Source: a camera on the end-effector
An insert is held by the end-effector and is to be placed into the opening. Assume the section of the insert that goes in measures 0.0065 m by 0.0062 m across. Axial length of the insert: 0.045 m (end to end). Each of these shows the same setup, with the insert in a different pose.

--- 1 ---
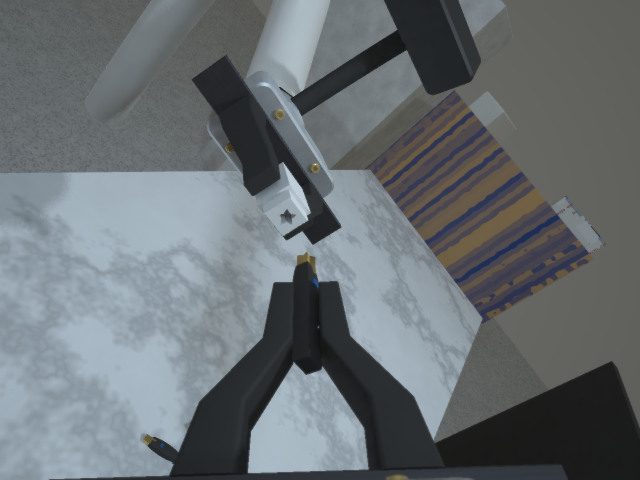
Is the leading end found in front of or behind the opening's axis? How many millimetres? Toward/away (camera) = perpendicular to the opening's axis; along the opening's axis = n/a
Behind, 7.7 mm
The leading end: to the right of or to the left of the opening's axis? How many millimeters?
Right, 2.9 mm
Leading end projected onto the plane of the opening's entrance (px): (298, 232)
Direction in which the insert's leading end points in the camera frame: [-0.03, -0.63, 0.77]

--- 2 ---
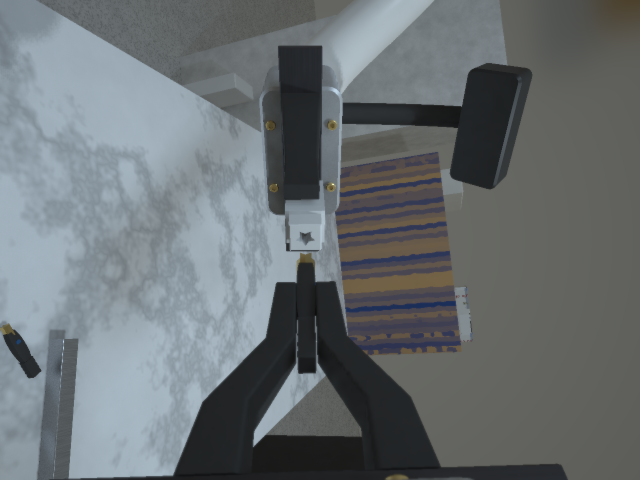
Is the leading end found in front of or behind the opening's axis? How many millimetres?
0.0 mm
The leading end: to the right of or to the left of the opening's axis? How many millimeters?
0.0 mm
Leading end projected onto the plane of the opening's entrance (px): (305, 238)
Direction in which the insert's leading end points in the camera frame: [-0.03, -0.63, 0.77]

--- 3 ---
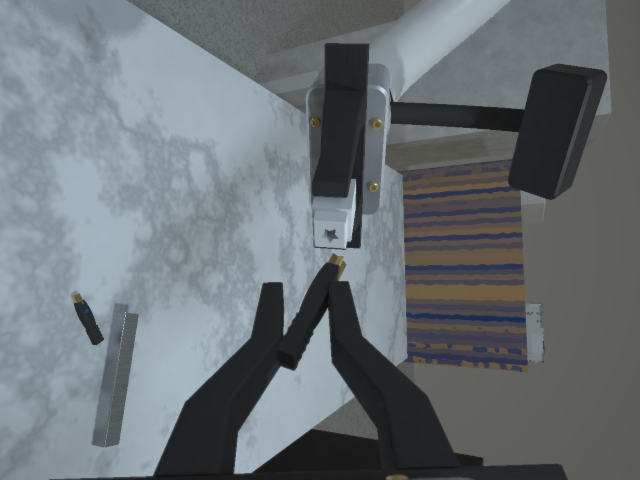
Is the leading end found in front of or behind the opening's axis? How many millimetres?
0.0 mm
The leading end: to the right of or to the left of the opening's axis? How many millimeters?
Right, 4.7 mm
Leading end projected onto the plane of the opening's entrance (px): (341, 237)
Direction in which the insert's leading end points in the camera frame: [0.36, -0.60, 0.72]

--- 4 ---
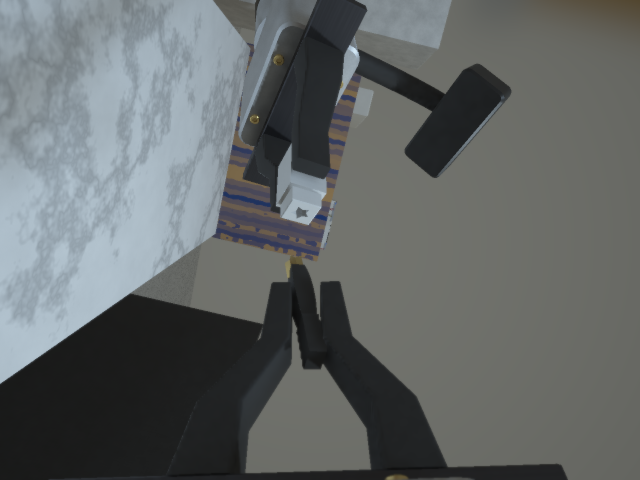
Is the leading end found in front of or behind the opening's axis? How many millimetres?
In front, 0.5 mm
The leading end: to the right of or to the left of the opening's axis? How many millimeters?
Left, 2.0 mm
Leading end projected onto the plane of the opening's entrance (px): (295, 211)
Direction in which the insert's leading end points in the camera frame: [-0.18, -0.57, 0.80]

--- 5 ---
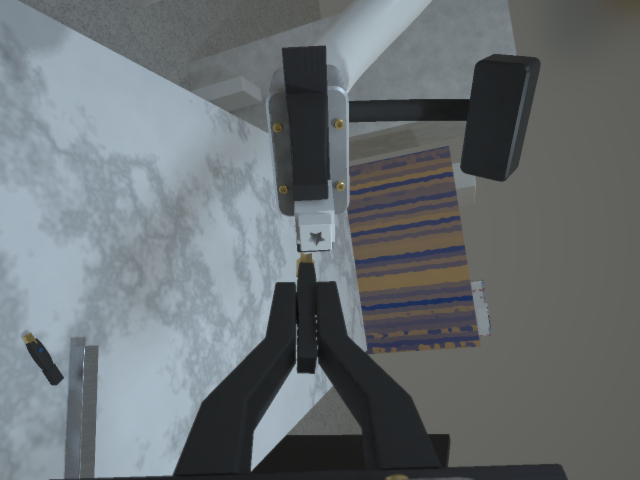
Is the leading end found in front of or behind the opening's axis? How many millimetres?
In front, 0.3 mm
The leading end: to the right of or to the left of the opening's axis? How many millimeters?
Left, 3.9 mm
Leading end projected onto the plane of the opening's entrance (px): (305, 238)
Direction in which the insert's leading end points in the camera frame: [-0.03, -0.63, 0.77]
